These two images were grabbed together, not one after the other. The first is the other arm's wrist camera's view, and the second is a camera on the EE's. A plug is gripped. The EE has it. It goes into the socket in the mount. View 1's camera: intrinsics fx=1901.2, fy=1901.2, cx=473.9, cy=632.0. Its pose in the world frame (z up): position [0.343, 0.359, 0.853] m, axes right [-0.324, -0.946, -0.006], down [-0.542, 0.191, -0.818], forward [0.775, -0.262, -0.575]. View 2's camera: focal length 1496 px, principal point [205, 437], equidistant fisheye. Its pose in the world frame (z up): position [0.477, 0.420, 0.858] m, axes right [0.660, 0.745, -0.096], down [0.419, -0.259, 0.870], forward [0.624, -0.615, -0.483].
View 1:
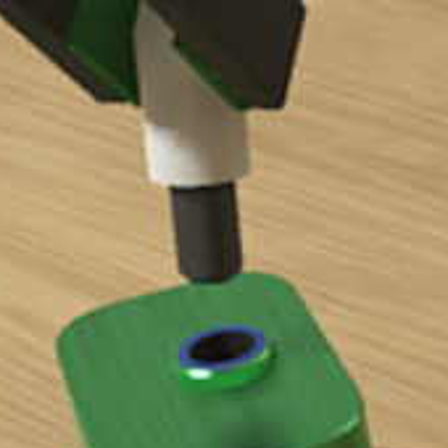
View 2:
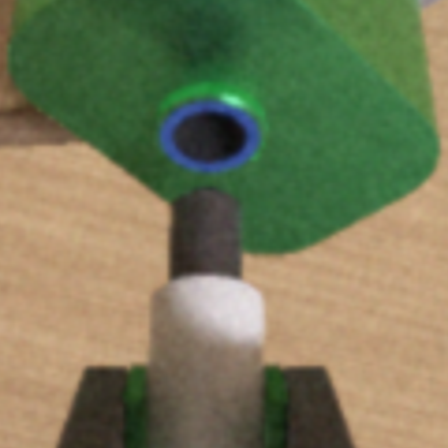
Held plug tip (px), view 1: [212, 278]
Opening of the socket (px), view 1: [222, 347]
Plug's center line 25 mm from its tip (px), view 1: [192, 87]
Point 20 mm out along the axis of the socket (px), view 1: [191, 213]
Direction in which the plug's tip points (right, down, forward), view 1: [0.04, 0.90, 0.43]
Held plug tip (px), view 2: [205, 199]
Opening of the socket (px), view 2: [210, 137]
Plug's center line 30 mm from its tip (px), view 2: [205, 429]
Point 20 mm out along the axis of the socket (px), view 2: [209, 257]
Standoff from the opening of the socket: 10 mm
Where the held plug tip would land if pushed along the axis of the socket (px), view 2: [206, 140]
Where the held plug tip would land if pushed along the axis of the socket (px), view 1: [227, 345]
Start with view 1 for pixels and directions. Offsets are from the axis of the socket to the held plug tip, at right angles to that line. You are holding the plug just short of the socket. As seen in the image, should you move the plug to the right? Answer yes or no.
No
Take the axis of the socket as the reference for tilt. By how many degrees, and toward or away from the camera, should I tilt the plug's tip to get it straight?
11 degrees, away from the camera.
